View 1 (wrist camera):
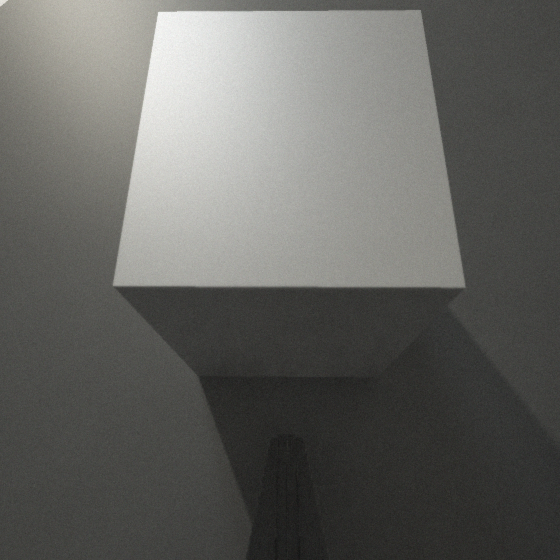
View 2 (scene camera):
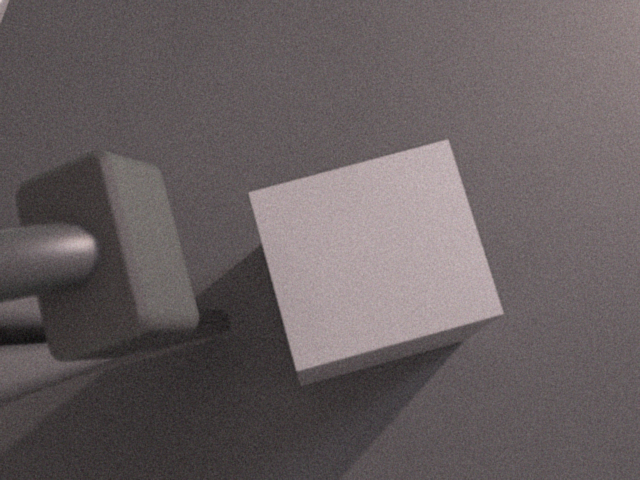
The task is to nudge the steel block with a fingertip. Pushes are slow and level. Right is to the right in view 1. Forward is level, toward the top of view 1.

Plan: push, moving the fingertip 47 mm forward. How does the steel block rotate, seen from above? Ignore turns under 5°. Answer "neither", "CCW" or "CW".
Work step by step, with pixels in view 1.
The push goes from (287, 462) to (285, 297).
In view 1, it goes mostly up.
The center of mass is at (288, 227). Projected to the push's height, it's at (287, 267).
The push's line passes through the center of mass.
Pushing up, through the center of mass, slides it with almost no turn.
Answer: neither

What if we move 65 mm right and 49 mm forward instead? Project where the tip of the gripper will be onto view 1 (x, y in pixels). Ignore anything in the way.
(494, 290)

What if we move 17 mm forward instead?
(286, 397)

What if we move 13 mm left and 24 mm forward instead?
(241, 372)
